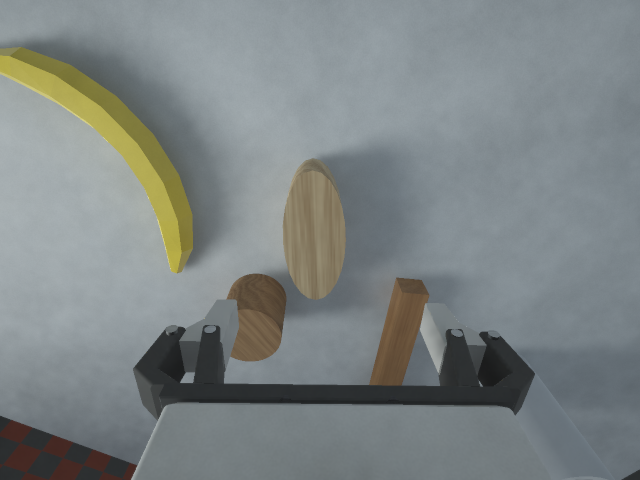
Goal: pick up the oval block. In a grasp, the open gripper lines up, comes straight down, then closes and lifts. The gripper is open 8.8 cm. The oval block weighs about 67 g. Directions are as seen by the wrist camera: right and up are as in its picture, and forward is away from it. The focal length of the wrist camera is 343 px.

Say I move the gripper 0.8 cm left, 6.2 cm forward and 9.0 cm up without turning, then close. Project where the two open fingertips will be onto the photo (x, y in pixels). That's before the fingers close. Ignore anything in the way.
[248, 156] and [382, 159]

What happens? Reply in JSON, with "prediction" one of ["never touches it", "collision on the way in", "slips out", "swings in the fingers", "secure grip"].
{"prediction": "slips out"}

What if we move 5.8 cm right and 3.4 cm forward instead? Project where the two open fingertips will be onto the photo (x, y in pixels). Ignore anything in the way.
[354, 301] and [505, 304]

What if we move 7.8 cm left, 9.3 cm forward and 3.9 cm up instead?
[162, 235] and [281, 237]

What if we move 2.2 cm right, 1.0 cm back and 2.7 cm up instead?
[281, 258] and [476, 262]

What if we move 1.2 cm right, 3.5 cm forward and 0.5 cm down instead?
[273, 310] and [425, 312]

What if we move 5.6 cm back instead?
[194, 353] and [475, 357]

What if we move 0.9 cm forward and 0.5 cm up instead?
[242, 299] and [416, 302]

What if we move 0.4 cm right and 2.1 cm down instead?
[247, 358] and [431, 361]
